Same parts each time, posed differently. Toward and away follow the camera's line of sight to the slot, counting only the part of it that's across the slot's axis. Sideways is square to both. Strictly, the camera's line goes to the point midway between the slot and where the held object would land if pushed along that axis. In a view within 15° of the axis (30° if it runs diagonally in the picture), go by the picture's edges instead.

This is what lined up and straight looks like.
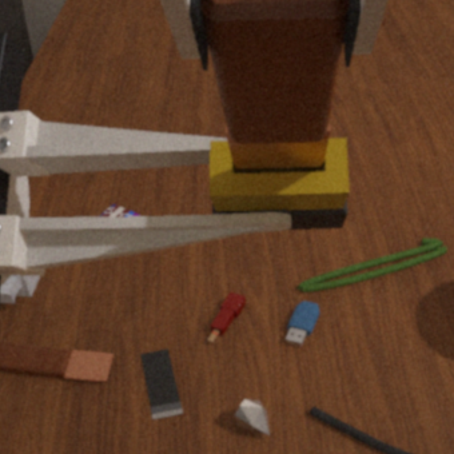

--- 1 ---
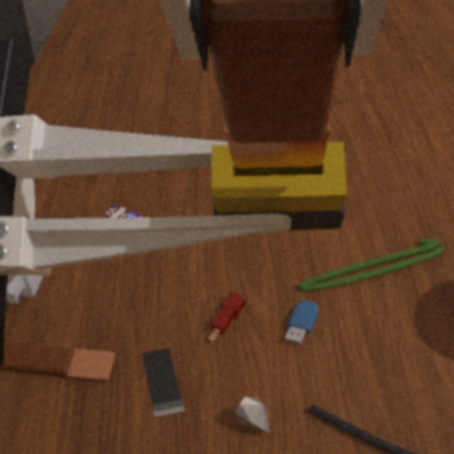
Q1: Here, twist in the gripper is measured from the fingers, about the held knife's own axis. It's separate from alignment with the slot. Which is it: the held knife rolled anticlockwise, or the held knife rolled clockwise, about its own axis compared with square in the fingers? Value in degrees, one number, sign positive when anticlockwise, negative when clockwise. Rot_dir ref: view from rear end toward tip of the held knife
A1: 0
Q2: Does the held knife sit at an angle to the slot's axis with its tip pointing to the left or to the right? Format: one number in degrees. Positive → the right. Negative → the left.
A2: 0
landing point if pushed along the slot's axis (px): (278, 172)

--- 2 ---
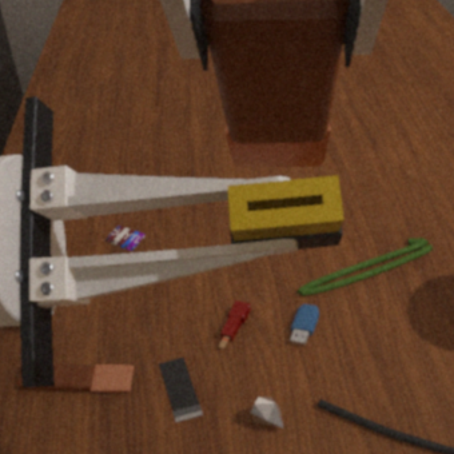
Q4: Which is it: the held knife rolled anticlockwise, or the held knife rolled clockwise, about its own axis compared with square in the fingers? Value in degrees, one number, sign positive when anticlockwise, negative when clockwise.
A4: 0
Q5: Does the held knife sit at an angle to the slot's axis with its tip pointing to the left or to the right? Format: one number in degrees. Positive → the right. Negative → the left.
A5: 0
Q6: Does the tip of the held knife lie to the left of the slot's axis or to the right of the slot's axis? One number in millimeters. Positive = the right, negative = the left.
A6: -2.1
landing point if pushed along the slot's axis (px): (279, 204)

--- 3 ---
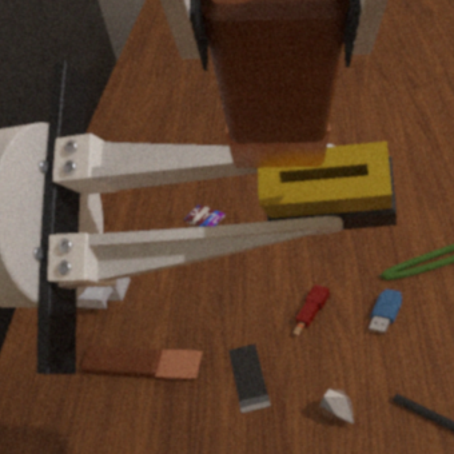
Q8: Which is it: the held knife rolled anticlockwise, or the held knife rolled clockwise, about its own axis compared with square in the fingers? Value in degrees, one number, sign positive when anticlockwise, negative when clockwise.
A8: 0
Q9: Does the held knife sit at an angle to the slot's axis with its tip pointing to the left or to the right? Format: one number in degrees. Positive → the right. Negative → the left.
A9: -9
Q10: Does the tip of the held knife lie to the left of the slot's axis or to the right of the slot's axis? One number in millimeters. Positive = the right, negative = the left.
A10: -10.7
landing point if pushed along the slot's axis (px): (284, 175)

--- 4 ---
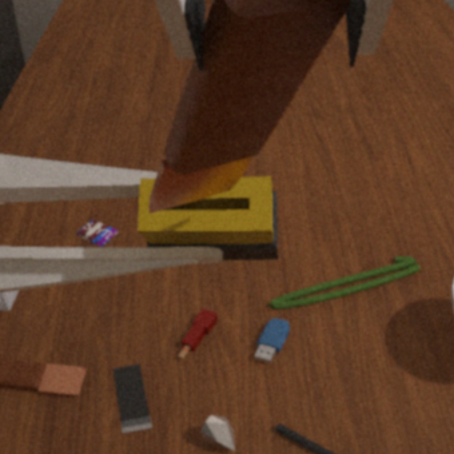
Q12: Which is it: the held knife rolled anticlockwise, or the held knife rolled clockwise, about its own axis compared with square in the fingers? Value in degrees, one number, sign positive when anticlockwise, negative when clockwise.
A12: 23
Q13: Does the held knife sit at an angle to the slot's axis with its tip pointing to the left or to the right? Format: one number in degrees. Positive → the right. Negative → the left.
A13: -19
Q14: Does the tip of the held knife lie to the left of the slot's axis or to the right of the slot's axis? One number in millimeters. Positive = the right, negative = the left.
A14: -3.2
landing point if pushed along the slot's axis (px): (196, 212)

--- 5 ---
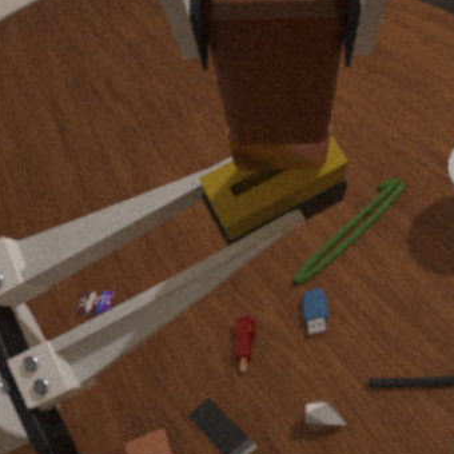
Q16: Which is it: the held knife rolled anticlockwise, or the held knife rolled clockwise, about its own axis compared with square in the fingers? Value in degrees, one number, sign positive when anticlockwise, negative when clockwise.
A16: 0
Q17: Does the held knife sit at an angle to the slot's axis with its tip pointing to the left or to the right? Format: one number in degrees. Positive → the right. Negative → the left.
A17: 0
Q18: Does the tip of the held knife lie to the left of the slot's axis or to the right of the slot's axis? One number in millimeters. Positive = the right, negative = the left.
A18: 1.9
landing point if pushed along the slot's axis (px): (280, 168)

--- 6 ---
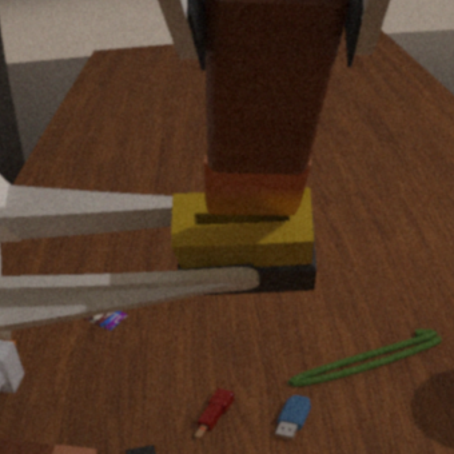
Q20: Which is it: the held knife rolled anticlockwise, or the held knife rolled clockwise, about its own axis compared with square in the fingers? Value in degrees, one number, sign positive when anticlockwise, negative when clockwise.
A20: 0
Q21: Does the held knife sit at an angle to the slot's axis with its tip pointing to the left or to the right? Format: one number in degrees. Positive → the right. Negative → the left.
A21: -6
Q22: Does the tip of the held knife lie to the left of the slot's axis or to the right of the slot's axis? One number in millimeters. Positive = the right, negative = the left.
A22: 3.0
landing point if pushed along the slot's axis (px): (252, 217)

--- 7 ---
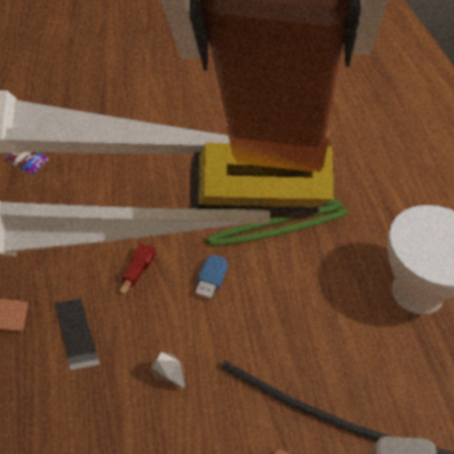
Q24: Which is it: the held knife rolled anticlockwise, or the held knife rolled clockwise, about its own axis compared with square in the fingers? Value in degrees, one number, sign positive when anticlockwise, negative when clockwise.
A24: -8
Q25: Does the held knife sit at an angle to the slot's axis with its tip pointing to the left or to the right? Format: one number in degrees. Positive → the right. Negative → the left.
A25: 12
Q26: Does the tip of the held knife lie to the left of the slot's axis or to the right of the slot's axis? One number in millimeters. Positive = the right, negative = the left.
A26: -0.1
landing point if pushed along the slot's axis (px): (270, 173)
